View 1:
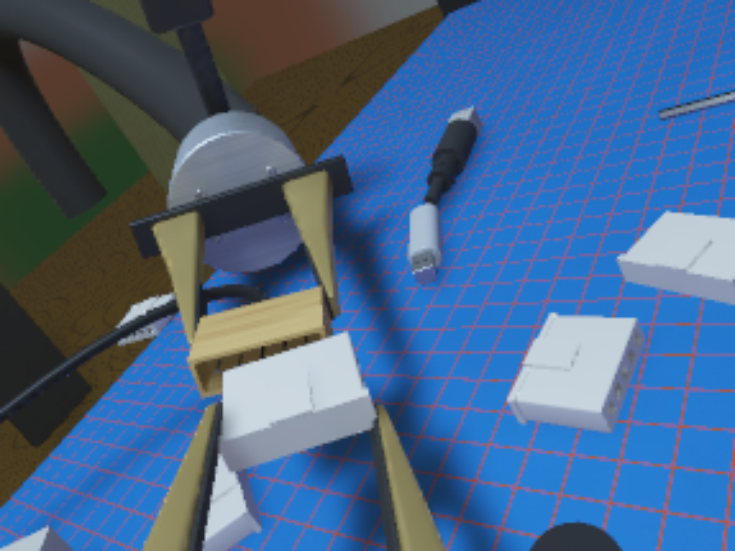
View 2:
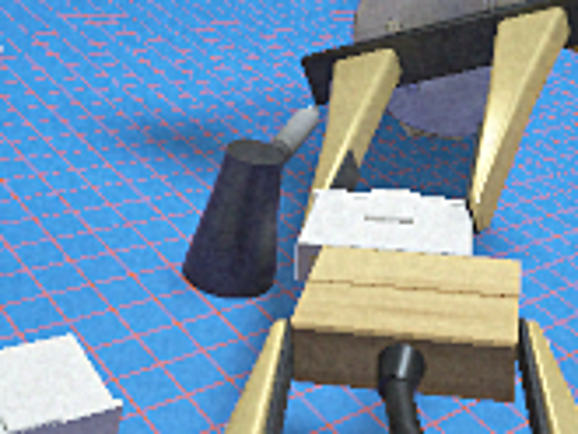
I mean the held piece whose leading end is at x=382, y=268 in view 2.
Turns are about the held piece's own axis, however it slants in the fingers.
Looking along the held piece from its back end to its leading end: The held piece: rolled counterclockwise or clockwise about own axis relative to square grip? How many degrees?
counterclockwise, 19°
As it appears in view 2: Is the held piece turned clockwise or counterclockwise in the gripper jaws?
clockwise
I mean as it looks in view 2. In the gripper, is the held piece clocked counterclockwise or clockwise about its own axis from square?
clockwise
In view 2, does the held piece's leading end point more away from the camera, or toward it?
toward
